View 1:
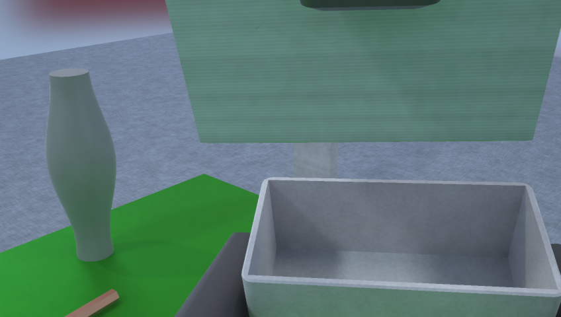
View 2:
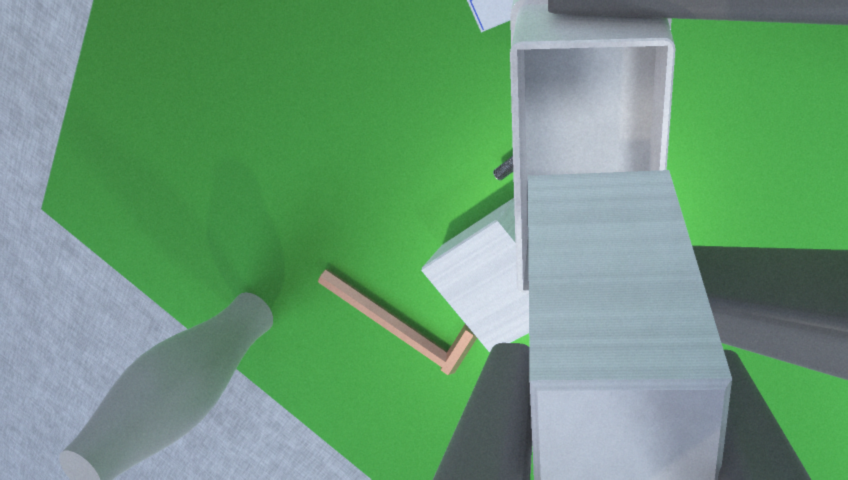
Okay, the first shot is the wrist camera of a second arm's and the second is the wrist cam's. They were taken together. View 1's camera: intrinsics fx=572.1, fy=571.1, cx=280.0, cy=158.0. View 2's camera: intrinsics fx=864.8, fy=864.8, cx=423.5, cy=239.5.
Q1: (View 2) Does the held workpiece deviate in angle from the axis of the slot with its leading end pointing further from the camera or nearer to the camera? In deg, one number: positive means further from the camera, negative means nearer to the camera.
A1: -1

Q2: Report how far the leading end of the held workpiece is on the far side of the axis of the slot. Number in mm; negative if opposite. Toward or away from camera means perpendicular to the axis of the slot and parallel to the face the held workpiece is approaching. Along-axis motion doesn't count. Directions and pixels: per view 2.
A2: 7

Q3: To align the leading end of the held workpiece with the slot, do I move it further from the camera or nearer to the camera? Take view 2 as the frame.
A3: Nearer

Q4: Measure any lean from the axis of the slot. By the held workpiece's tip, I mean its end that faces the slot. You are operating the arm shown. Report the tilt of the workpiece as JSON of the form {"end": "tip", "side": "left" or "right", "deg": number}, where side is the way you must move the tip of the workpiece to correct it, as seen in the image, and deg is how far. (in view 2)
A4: {"end": "tip", "side": "right", "deg": 3}

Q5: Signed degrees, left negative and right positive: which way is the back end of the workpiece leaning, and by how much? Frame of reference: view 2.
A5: +3°

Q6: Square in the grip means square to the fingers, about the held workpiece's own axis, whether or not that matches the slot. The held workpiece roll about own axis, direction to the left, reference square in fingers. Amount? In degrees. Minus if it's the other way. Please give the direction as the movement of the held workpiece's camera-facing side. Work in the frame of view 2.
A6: 1

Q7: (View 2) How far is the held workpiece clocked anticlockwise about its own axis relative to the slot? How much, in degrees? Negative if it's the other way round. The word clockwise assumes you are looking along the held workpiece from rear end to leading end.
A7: 1

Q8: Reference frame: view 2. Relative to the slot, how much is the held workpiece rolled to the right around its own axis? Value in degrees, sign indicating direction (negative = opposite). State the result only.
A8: -1

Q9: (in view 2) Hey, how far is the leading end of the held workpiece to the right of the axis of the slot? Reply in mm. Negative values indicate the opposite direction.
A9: 1

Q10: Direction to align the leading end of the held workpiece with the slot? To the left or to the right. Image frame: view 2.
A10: Left

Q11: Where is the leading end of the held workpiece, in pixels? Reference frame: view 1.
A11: [359, 102]

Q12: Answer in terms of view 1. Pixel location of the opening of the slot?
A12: [394, 227]

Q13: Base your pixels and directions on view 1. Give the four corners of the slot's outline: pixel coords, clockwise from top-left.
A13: [268, 179], [525, 185], [558, 289], [247, 274]

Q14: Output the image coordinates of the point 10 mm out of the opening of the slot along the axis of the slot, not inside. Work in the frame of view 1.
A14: [396, 191]

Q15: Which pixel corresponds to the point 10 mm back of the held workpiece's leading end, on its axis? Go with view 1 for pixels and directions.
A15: [359, 52]

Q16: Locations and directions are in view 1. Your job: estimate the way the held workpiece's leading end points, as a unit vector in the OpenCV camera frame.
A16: [0.10, 0.75, 0.66]

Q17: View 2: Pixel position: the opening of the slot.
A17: [588, 179]

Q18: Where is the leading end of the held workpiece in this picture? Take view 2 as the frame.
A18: [596, 295]

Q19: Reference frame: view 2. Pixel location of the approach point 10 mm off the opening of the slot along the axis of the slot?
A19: [589, 203]

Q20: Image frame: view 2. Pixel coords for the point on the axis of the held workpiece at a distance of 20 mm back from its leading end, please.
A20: [604, 368]

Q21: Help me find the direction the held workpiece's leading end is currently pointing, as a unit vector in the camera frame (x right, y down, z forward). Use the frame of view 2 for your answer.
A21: [0.10, -0.54, 0.84]

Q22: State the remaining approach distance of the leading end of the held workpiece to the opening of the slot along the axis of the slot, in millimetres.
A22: 31 mm

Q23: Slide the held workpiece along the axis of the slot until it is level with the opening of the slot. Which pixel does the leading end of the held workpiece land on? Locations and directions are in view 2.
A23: [593, 210]

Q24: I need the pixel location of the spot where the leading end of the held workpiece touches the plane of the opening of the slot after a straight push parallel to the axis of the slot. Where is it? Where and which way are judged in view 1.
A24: [358, 230]
